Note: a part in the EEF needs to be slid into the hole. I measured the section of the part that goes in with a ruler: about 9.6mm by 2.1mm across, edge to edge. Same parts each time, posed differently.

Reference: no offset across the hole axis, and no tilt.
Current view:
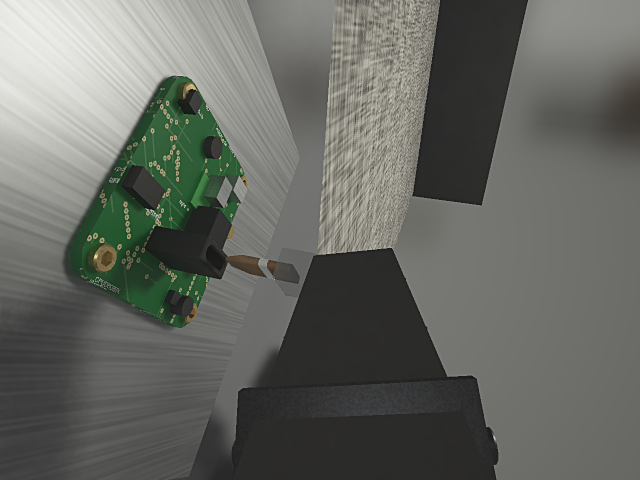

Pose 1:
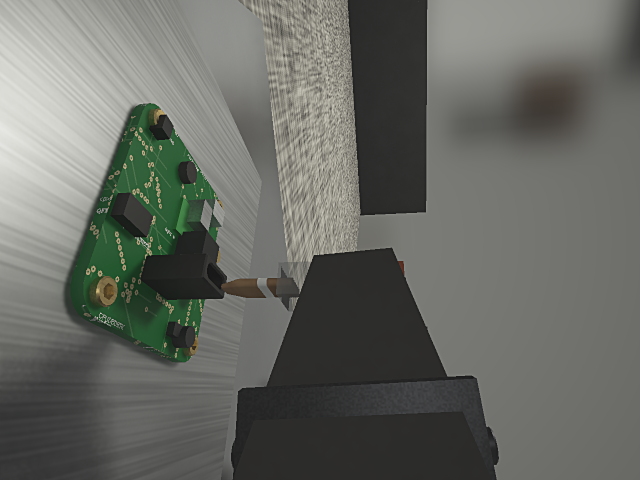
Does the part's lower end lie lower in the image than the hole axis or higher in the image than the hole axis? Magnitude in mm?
lower, 3.1 mm
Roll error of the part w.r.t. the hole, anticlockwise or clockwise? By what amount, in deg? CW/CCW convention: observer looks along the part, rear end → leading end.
anticlockwise, 1.2 deg
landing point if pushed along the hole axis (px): (214, 289)
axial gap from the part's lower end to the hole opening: 2.9 mm

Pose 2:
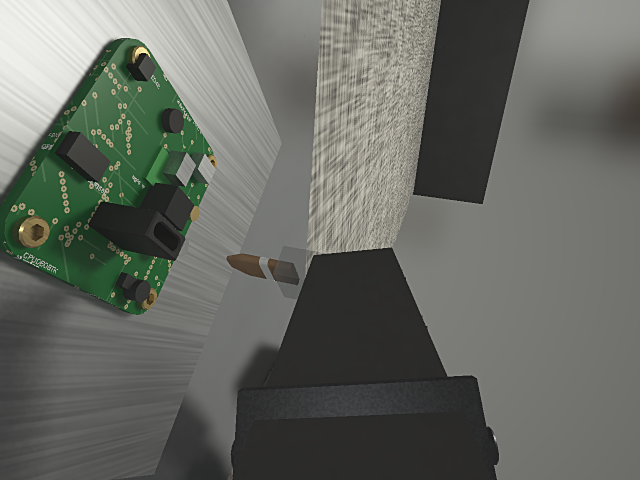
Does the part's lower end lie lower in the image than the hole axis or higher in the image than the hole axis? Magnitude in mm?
lower, 2.8 mm
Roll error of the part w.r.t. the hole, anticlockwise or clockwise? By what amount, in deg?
clockwise, 6.1 deg
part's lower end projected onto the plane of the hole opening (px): (191, 253)
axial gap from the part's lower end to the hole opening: 11.5 mm

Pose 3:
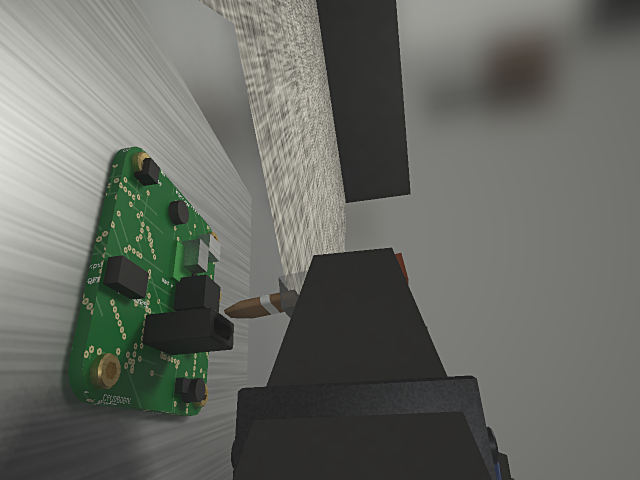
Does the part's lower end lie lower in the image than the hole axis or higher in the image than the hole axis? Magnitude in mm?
higher, 3.6 mm
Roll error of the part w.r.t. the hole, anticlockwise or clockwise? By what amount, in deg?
clockwise, 0.9 deg
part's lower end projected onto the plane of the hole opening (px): (227, 313)
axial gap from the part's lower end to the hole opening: 0.3 mm

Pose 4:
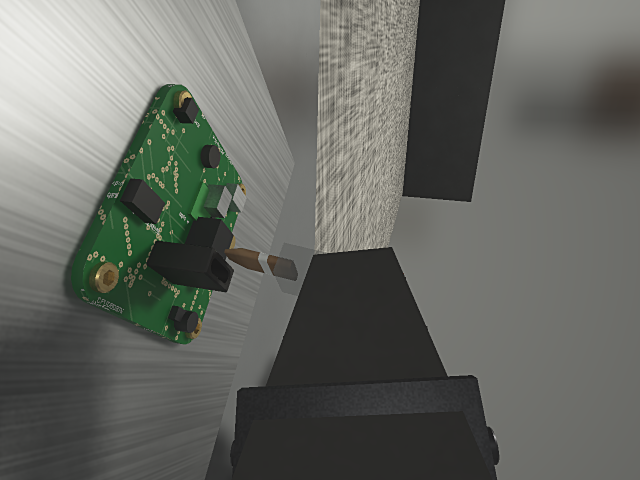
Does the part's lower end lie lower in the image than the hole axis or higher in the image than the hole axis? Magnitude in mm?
higher, 4.5 mm
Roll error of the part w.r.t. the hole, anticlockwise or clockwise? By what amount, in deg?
clockwise, 2.8 deg
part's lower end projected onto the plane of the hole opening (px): (225, 254)
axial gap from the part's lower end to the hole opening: 0.6 mm

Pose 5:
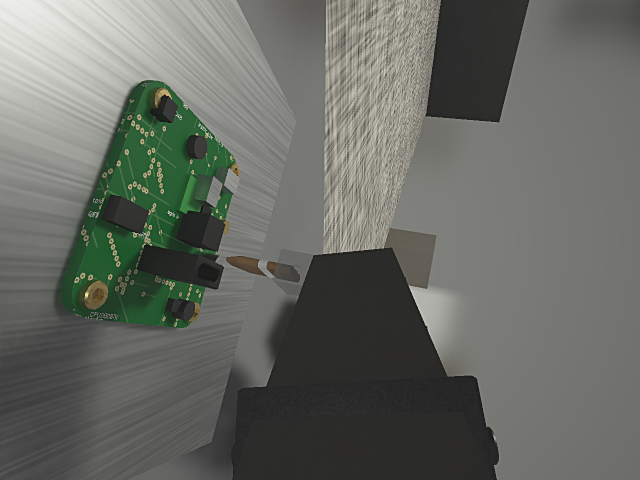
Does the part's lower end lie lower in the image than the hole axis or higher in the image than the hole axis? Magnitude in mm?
higher, 4.1 mm
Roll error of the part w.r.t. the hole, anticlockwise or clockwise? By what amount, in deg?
clockwise, 6.9 deg
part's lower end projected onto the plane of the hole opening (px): (214, 258)
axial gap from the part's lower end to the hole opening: 4.5 mm

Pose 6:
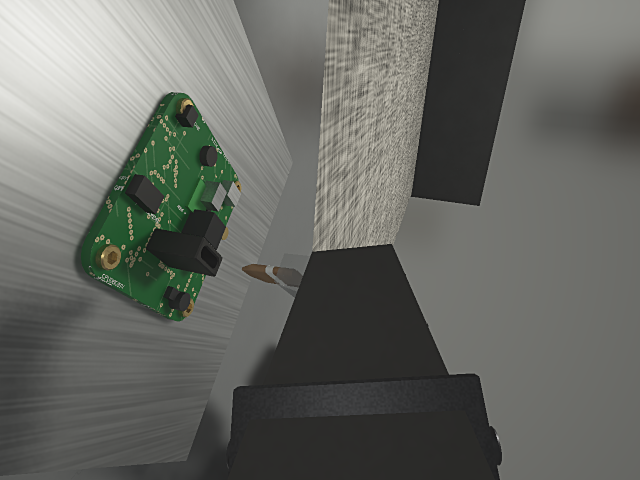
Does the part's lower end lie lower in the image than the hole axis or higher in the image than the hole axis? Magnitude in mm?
lower, 1.7 mm
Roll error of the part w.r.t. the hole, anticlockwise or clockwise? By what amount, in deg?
0.0 deg
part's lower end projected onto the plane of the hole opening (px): (208, 263)
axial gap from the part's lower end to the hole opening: 12.4 mm

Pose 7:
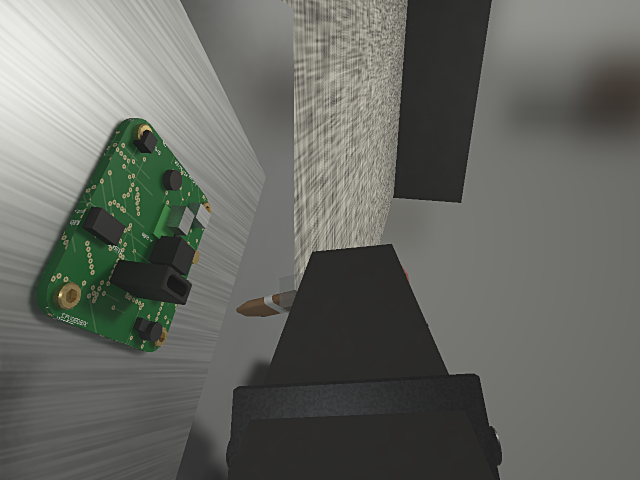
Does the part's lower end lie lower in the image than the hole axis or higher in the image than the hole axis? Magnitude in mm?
lower, 4.3 mm
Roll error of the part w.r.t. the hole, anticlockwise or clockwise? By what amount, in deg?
0.0 deg
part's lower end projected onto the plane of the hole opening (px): (173, 301)
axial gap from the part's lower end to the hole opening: 20.4 mm
